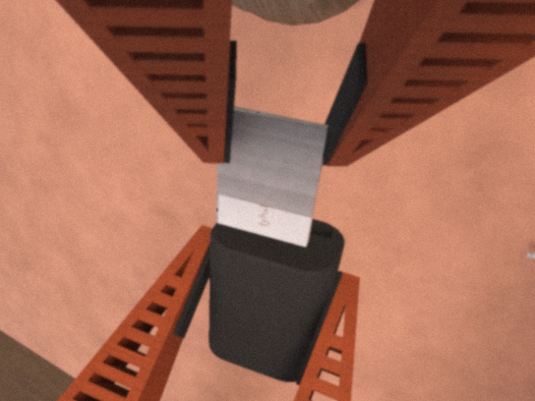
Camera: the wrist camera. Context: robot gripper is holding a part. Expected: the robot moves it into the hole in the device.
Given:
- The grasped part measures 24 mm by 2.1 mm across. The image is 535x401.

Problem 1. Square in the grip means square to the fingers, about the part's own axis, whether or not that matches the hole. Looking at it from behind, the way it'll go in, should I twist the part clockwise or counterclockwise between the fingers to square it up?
counterclockwise
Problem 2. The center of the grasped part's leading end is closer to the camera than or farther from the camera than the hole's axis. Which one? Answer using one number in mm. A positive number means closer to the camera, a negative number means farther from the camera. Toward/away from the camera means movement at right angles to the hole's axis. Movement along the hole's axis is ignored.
12.8
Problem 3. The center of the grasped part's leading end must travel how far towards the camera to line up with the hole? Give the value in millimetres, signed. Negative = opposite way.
-12.8
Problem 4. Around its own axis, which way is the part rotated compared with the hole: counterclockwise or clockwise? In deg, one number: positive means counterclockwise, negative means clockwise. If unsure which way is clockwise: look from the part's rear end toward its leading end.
1
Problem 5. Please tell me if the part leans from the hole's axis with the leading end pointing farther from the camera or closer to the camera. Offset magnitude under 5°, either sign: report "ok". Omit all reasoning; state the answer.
ok
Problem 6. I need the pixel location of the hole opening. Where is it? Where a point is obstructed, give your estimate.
[287, 222]
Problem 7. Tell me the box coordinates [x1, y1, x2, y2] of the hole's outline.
[241, 206, 334, 238]
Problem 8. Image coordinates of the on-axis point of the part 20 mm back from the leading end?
[268, 164]
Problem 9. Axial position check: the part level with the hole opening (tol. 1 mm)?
No
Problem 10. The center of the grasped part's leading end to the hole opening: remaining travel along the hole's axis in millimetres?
5.7 mm
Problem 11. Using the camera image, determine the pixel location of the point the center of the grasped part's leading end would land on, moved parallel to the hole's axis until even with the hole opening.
[259, 249]
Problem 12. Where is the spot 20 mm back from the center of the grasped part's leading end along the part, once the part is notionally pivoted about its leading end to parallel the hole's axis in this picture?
[268, 164]
